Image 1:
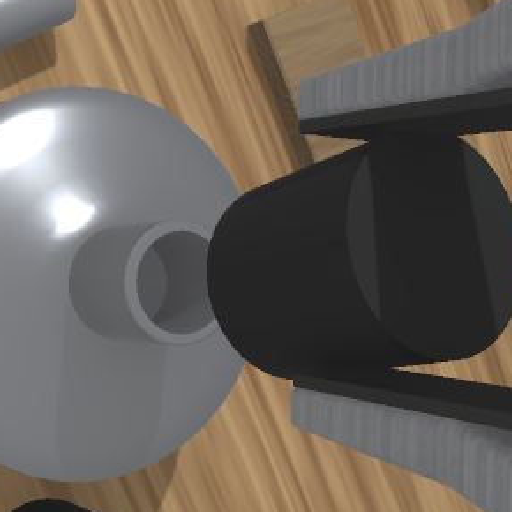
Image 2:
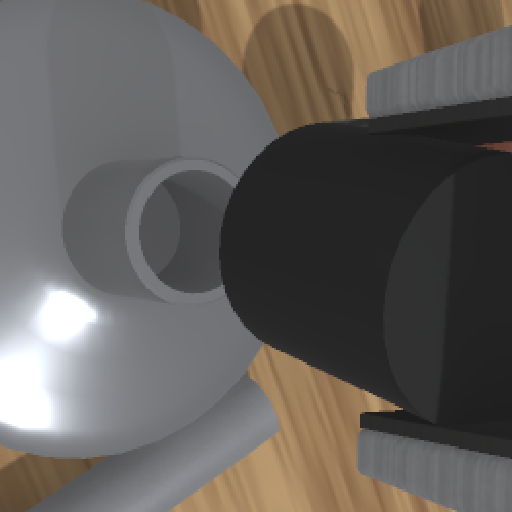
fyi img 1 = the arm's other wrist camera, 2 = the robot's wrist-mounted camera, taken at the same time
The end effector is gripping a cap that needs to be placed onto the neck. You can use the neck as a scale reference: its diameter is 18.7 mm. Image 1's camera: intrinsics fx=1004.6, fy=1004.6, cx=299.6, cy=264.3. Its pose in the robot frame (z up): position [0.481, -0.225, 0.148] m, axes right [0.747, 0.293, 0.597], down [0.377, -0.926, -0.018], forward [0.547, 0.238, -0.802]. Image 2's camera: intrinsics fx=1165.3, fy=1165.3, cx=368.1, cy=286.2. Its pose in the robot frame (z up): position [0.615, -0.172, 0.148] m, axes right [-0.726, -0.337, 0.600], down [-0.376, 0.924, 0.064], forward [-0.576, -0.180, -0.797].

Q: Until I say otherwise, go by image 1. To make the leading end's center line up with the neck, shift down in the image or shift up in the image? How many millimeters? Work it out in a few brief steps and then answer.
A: Leading end at (290, 280), neck at (183, 282)
Gap along the axis ≈ 27.1 mm
Pushed straight on, it lands at (182, 281)
Its miss has a component of 0.9 px up in the image
Scale that way ≈ 6.8 px/mm
Offset = 0.9 / 6.8 = 0.1 mm
So: 0.1 mm down
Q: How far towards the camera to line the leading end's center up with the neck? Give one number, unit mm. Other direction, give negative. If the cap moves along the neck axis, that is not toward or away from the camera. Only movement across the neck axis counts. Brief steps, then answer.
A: Image 1: leading end at (290, 280), neck at (183, 282)
Image 2: leading end at (321, 239), neck at (196, 231)
Let g be the gap along the axis, d the offset away from image 1's camera, and s the offset downward in image 1
s ≈ -0.1 mm
In image 1 it looks 13.4 mm out along the axis: 0.5 g + 0.87 d = 13.4
In image 2 it looks 13.1 mm out along the axis: 0.48 g - 0.88 d - 0.01 s = 13.1
Solving: g = 27.0 mm, d = -0.1 mm
So: -0.1
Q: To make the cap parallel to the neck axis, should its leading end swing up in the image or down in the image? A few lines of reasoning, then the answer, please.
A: Leading end at (290, 280)
20 mm back along its center line: (395, 253)
If it were straight, that would be at (398, 279)
The difference has a component of 26.6 px up in the image
At about 9.14 px/mm, that's 26.6 / 9.14 = 2.9 mm
Its tail end leans asin(2.9 / 20) = 8° that way, so its leading end points down in the image
So: Up
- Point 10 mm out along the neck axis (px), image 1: (219, 282)
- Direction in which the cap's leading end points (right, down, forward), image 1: [-0.58, 0.16, 0.80]
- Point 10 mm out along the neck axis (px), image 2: (237, 234)
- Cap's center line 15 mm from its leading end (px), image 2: (409, 267)
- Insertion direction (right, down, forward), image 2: [-0.60, -0.06, 0.80]
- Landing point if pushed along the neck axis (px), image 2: (197, 233)
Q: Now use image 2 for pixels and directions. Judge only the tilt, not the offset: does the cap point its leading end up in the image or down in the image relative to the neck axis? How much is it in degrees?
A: 8° up
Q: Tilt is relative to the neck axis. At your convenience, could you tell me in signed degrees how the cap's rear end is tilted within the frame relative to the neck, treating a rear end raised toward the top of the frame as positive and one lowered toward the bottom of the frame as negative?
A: -8°
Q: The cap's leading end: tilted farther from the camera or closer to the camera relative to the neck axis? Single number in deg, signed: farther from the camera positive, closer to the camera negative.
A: -1
